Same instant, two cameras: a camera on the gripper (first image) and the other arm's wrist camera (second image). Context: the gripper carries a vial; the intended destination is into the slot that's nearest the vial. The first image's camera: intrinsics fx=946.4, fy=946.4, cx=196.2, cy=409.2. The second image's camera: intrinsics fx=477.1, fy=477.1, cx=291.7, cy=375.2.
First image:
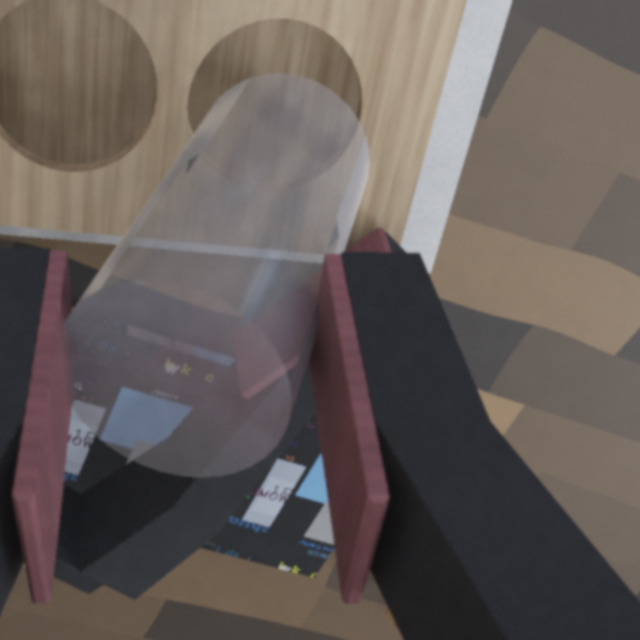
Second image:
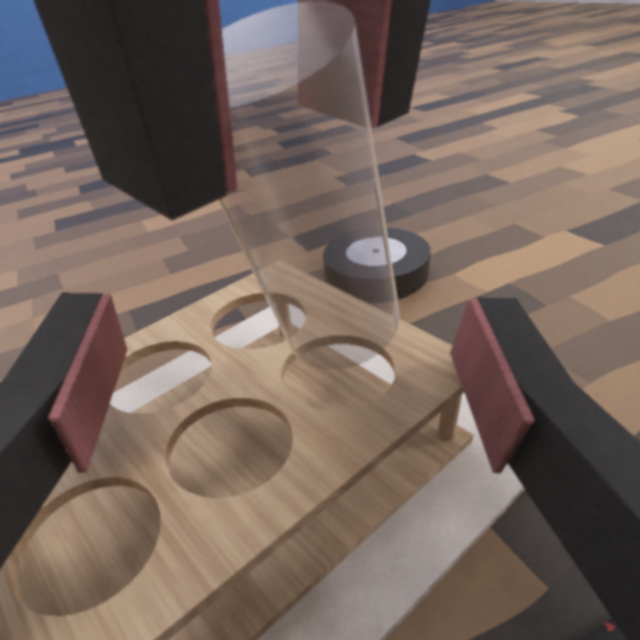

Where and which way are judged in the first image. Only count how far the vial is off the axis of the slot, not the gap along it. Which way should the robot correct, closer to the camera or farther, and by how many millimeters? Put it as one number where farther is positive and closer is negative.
-2 mm

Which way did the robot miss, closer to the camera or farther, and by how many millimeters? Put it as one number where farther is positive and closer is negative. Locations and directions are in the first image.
+2 mm

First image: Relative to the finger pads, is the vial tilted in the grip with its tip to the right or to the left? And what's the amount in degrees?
17.0° right
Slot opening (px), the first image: [274, 109]
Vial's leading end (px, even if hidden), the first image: [283, 157]
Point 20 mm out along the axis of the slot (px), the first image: [285, 157]
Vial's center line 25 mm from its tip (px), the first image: [245, 233]
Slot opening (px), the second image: [337, 369]
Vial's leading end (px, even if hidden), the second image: [341, 324]
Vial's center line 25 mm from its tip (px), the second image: [316, 244]
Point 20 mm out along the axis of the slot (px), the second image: [333, 305]
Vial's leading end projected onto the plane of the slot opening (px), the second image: [344, 372]
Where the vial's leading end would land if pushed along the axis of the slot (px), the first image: [275, 120]

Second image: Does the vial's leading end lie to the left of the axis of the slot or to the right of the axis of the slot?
Right

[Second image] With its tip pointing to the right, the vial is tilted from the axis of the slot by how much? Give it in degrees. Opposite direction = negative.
9.6

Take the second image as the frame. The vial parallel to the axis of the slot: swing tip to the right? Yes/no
No
